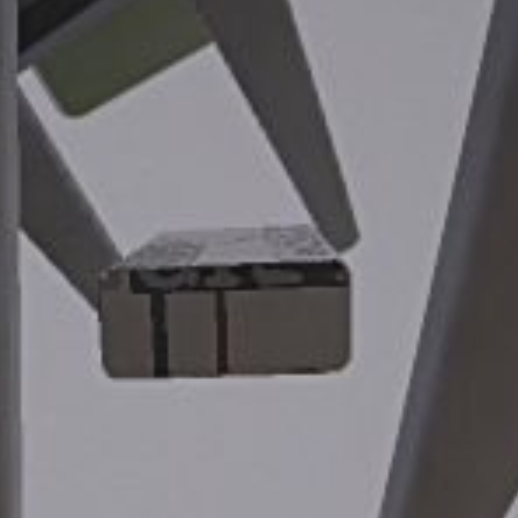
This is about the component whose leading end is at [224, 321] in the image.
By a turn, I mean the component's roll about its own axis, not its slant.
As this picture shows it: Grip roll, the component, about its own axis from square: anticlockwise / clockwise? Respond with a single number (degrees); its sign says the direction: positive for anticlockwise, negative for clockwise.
-28.7
